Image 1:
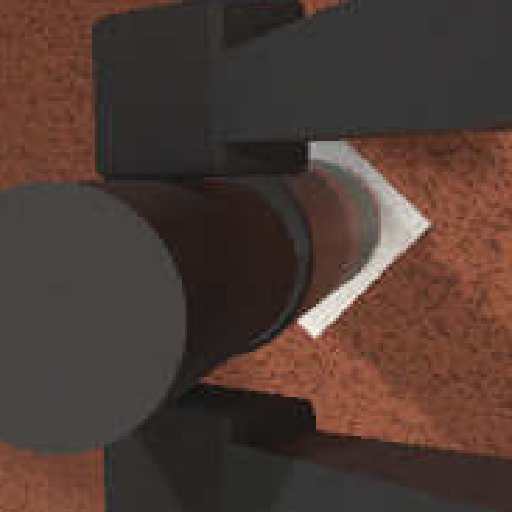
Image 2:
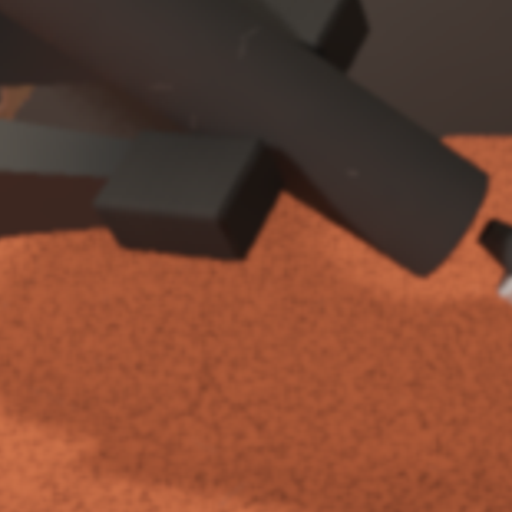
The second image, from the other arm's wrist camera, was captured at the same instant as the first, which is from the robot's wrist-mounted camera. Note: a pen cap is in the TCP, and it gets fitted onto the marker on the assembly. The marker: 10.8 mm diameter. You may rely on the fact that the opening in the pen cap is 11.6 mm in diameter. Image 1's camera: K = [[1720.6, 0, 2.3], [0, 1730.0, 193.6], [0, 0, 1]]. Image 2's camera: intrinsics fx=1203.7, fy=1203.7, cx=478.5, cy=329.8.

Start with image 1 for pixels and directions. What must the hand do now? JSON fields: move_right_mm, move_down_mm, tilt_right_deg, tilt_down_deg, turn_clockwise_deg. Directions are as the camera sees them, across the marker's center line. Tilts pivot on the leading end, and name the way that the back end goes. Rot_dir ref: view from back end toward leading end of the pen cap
{"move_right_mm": -2.4, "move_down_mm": 0.0, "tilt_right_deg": 0, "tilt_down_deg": 0, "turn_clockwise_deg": 0}
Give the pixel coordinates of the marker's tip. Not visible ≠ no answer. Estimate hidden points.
(183,263)
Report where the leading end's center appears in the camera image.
(209,265)
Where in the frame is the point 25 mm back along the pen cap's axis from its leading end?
(148,285)
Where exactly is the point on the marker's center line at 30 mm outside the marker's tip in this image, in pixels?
(102,287)
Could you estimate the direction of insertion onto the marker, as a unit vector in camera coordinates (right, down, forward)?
[0.27, -0.01, 0.96]
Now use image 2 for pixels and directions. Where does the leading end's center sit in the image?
(454,226)
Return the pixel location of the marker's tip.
(485,229)
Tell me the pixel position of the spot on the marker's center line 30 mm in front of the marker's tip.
(238,65)
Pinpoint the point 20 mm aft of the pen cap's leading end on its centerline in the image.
(293,120)
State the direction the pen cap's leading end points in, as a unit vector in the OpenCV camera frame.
[0.81, 0.51, 0.29]
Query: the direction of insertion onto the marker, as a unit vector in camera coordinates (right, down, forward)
[0.81, 0.51, 0.29]
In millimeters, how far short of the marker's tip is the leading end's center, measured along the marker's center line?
2.5 mm
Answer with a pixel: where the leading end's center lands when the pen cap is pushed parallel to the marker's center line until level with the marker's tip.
(473,239)
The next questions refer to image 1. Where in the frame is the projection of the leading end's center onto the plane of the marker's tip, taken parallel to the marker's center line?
(214,263)
